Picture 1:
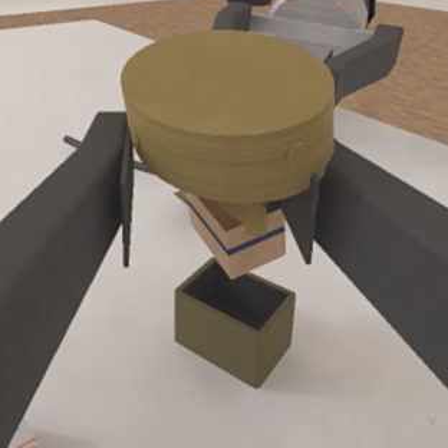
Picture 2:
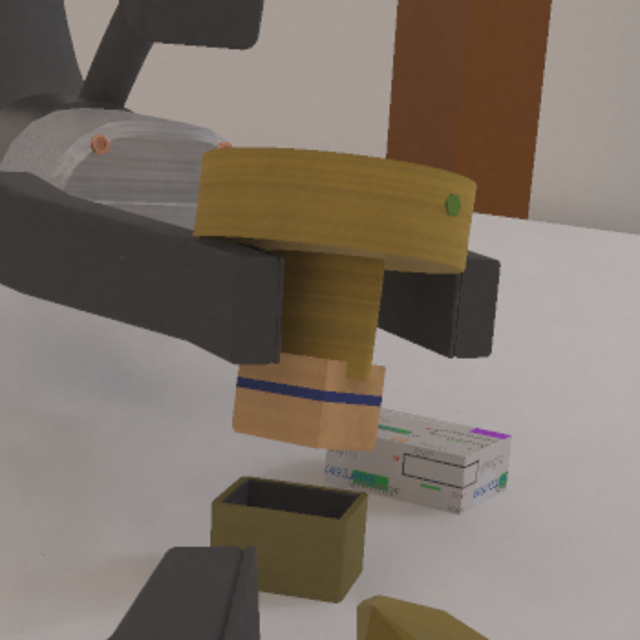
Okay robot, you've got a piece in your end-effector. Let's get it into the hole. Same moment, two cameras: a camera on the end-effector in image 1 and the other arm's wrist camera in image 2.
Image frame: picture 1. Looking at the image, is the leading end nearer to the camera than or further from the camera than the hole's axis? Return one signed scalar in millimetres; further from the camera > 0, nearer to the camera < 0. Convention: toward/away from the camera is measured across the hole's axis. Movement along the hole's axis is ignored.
4.8
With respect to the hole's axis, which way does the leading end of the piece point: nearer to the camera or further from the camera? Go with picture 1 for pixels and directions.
Further
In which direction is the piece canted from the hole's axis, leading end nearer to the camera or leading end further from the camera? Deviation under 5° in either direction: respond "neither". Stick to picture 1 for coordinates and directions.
Further
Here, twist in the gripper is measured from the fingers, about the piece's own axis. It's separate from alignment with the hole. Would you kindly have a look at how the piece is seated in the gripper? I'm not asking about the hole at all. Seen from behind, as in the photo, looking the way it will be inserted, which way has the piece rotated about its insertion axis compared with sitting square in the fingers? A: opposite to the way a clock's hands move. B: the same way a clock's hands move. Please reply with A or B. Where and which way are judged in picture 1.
A
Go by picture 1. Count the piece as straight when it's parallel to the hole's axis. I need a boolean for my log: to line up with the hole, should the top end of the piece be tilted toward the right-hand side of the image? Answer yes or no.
yes
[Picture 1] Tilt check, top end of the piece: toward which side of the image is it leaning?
Left
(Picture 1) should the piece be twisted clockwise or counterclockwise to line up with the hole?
counterclockwise
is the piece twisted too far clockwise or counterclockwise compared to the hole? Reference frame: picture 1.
clockwise
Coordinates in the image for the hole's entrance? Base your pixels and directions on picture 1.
[234, 292]
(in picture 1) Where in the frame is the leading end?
[236, 241]
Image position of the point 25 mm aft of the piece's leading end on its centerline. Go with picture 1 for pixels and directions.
[228, 167]
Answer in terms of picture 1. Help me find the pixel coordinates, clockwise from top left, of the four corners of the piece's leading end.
[193, 228], [240, 208], [283, 256], [231, 279]
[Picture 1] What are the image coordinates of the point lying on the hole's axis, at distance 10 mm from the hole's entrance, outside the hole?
[236, 261]
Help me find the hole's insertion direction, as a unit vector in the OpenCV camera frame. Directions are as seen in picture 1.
[0.01, 0.94, 0.33]
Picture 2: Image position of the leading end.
[302, 441]
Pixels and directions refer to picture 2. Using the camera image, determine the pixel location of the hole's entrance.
[291, 498]
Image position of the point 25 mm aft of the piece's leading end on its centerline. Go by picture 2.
[318, 312]
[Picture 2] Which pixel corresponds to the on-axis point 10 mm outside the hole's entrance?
[294, 450]
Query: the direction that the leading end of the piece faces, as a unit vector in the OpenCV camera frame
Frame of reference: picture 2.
[-0.13, 0.98, 0.13]
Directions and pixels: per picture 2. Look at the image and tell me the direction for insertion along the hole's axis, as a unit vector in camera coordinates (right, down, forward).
[-0.08, 0.94, 0.32]
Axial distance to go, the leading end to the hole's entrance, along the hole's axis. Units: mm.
13.2 mm
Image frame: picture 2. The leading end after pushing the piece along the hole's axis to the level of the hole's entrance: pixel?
[298, 505]
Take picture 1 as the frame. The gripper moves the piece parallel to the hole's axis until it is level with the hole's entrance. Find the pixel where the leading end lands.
[234, 281]
